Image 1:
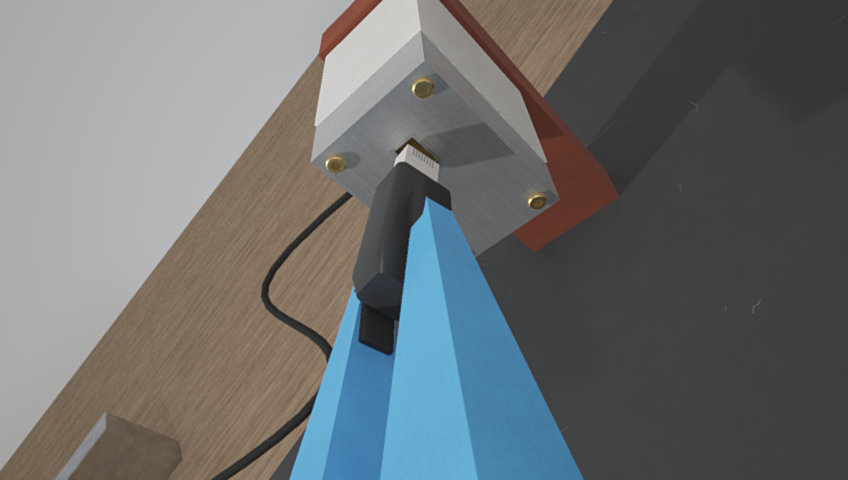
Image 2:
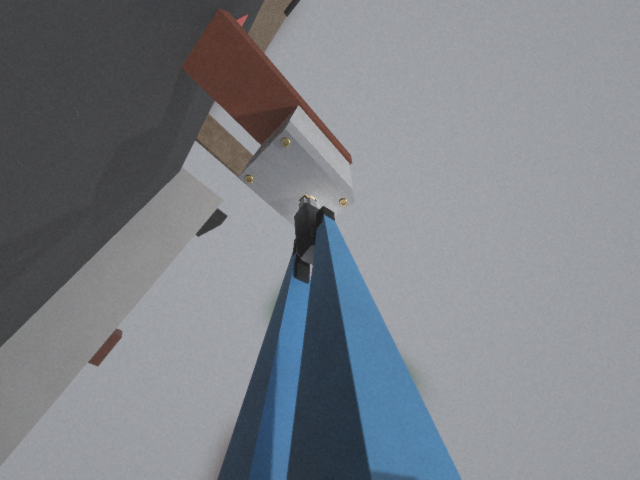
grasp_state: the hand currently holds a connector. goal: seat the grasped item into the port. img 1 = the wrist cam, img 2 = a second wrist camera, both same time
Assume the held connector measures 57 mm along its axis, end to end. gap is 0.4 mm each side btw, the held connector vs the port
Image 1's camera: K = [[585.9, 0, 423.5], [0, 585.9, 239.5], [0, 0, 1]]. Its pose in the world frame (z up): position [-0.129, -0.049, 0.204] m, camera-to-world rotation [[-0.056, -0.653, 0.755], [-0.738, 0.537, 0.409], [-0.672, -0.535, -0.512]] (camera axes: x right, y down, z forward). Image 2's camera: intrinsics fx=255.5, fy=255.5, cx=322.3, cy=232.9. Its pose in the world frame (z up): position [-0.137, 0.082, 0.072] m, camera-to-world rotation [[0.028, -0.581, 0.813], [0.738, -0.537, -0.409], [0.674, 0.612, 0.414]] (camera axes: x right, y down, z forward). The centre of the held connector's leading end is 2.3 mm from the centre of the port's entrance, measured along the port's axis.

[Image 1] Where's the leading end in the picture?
(417, 161)
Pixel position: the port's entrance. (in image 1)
(417, 156)
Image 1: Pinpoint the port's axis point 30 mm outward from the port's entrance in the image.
(422, 218)
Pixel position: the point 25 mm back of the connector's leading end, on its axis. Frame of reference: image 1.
(407, 212)
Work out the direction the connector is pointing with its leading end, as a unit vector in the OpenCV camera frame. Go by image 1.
[0.10, -0.65, 0.75]
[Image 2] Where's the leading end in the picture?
(308, 204)
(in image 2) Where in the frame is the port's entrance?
(308, 202)
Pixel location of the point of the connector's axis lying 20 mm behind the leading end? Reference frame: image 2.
(310, 219)
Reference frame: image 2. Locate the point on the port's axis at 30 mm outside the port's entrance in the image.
(304, 226)
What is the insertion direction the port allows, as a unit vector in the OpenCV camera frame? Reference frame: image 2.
[0.03, -0.58, 0.81]
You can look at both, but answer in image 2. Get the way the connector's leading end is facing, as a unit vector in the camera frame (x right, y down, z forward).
[-0.13, -0.58, 0.81]
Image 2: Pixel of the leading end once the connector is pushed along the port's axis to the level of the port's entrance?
(308, 202)
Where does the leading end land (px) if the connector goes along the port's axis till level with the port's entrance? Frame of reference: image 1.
(417, 157)
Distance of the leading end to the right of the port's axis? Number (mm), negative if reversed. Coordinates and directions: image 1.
0.0
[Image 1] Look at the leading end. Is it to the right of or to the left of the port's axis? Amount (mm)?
0.0 mm
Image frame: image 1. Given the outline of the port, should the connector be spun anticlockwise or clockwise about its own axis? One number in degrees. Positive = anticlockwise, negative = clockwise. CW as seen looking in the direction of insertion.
-12
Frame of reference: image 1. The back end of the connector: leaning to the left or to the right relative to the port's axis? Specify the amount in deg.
Left, 9 deg
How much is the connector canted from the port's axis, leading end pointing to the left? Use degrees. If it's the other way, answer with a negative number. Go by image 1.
-9
